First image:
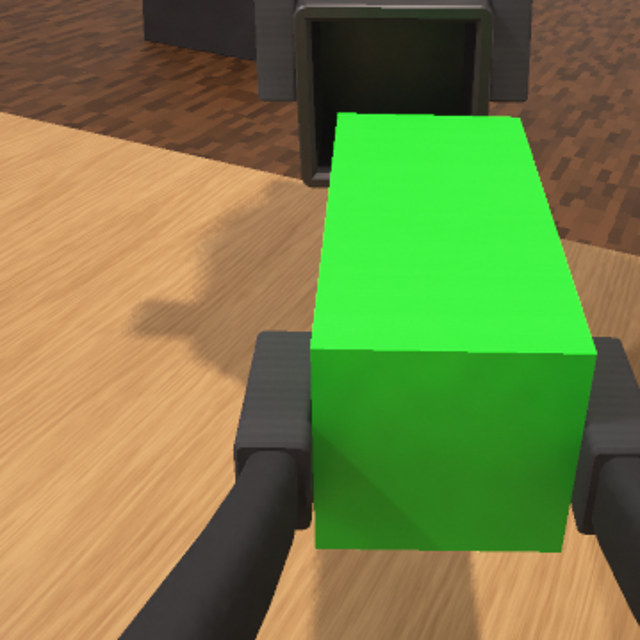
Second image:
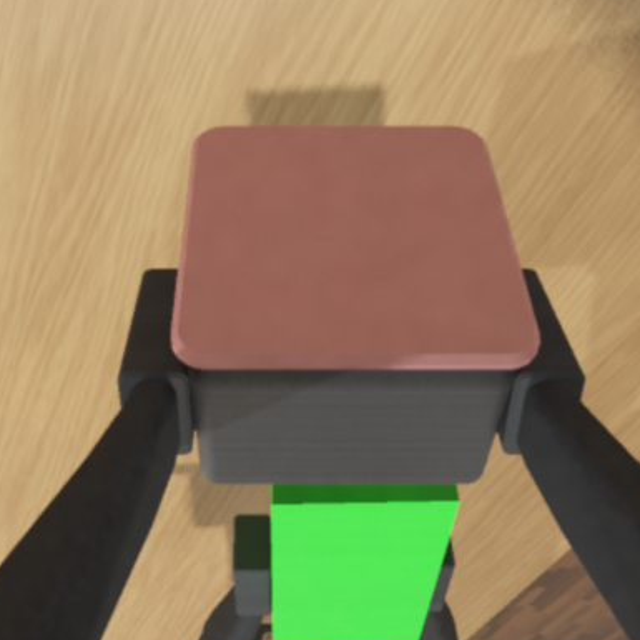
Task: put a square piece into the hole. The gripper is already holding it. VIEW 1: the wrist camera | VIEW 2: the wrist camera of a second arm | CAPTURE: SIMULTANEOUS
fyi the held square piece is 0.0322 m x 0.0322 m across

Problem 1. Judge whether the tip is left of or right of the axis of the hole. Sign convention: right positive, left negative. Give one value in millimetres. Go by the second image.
5
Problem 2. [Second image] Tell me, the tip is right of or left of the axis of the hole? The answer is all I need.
Right
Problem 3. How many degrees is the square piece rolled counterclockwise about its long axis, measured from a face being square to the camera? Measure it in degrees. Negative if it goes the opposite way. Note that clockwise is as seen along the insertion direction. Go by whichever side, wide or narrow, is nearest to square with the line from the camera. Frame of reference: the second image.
-11
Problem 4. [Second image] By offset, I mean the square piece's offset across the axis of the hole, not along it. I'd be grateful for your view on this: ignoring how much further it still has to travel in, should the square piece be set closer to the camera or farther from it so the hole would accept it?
closer
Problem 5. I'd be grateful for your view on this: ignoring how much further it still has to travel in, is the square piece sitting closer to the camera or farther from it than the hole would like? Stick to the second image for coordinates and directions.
farther
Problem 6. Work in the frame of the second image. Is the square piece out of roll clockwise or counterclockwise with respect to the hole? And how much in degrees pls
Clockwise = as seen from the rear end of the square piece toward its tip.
1 degree clockwise
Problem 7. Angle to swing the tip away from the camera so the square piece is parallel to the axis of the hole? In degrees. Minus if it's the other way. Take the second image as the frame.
0
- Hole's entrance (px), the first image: (393, 102)
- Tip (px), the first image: (424, 196)
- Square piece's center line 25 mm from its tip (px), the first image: (430, 265)
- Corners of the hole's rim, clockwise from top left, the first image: (310, 22), (477, 23), (469, 175), (316, 174)
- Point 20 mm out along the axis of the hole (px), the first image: (394, 140)
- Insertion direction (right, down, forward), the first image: [0.00, -0.52, 0.85]
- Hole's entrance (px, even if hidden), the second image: (335, 366)
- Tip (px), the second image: (357, 421)
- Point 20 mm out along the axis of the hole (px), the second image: (330, 435)
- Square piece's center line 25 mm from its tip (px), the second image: (349, 488)
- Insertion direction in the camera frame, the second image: [0.00, -0.72, -0.69]
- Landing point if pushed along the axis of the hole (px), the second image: (368, 326)
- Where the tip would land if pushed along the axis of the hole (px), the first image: (420, 137)
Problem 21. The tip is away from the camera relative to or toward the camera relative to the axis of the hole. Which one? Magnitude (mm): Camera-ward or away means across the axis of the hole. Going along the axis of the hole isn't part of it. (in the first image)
8 mm away
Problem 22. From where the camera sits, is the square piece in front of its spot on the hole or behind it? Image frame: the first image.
behind
